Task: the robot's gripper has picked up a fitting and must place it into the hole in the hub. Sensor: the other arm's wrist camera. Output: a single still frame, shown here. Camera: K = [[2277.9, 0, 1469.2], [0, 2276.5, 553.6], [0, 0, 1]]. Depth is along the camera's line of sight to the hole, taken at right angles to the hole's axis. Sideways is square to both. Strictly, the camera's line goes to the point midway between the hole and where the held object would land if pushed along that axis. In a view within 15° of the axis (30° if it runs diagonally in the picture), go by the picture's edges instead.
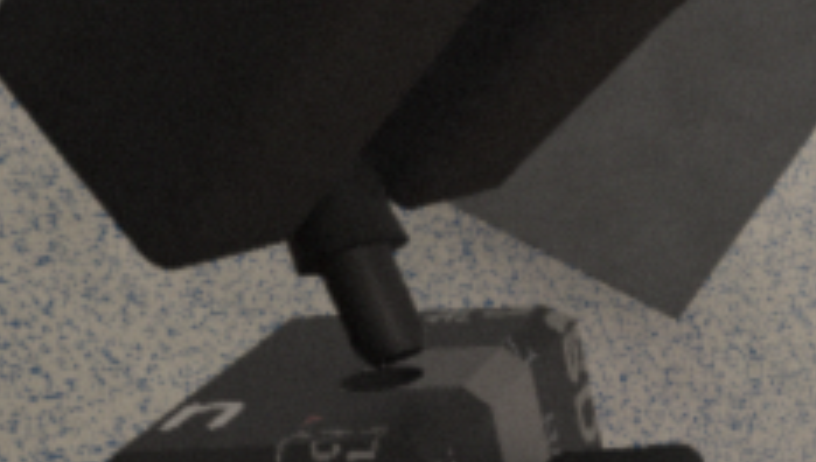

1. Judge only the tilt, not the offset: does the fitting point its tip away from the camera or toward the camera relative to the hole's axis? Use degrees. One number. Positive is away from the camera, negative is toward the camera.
-27
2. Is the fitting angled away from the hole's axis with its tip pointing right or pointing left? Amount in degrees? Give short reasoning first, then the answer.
Tip at (397, 357)
10 mm back along its center line: (324, 190)
If it were straight, that would be at (355, 183)
The difference has a component of 32.3 px left
At about 20.03 px/mm, that's 32.3 / 20.03 = 1.6 mm
Its tail end leans asin(1.6 / 10) = 9° that way, so its tip points right
Answer: 9° right
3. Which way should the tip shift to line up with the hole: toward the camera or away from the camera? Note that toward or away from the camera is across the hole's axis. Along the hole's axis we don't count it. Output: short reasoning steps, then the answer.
Tip at (397, 357), hole at (381, 378)
Gap along the axis ≈ 2.0 mm
Pushed straight in, it lands at (405, 391)
Its miss has a component of 16.2 px toward the camera
Scale that way ≈ 5.4 px/mm
Offset = 16.2 / 5.4 = 3.0 mm
Answer: Away
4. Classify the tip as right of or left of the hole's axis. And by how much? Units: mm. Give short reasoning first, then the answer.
Tip at (397, 357), hole at (381, 378)
Gap along the axis ≈ 2.0 mm
Pushed straight in, it lands at (405, 391)
Its miss has a component of 20.6 px right
Scale that way ≈ 19.3 px/mm
Offset = 20.6 / 19.3 = 1.1 mm
Answer: 1.1 mm right
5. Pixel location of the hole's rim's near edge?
(384, 390)
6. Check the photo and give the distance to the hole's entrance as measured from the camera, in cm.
14.5 cm
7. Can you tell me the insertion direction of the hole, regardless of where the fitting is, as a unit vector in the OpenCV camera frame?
[0.03, 0.91, 0.42]
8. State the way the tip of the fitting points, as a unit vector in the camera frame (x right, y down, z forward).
[0.37, 0.92, 0.07]
